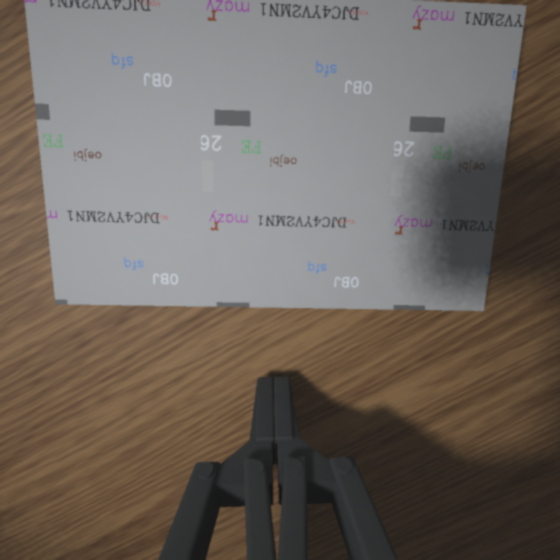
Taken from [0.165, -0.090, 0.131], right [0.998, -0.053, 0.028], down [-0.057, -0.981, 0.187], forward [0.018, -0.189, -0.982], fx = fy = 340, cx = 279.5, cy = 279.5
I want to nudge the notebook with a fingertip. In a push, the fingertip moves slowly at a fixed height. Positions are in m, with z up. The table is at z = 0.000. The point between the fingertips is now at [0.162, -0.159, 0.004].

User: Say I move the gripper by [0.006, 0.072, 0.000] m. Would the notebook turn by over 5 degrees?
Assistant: No

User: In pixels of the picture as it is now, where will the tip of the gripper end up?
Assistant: [279, 207]
